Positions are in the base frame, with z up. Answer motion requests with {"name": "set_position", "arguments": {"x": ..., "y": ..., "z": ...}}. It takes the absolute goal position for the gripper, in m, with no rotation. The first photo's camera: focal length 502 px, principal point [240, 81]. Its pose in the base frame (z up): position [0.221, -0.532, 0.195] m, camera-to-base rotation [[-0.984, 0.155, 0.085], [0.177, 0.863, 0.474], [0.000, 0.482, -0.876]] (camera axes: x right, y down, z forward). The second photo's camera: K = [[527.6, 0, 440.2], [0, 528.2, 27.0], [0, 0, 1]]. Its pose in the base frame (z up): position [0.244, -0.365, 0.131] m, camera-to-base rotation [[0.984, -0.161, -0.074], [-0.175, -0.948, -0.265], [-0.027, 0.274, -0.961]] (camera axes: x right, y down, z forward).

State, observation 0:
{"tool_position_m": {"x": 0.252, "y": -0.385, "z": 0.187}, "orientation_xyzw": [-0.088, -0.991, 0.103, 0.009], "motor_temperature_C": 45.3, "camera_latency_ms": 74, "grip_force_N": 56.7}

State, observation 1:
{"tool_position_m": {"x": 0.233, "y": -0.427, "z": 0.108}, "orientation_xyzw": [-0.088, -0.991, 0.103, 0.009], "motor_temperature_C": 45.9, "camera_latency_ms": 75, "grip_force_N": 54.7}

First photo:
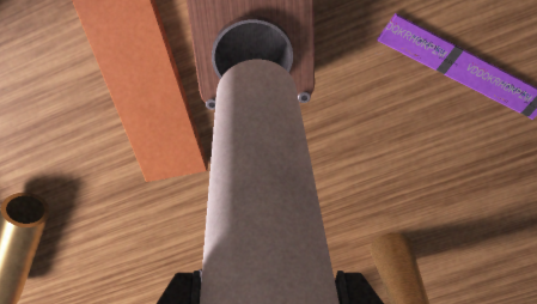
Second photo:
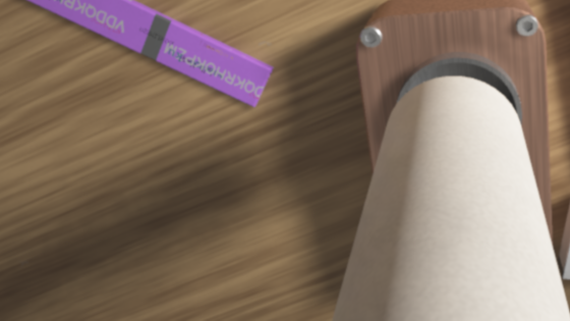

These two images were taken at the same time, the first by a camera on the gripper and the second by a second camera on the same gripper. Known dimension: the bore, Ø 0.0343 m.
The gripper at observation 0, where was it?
{"x": 0.252, "y": -0.385, "z": 0.187}
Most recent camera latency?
75 ms
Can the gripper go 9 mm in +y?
{"name": "set_position", "arguments": {"x": 0.233, "y": -0.418, "z": 0.108}}
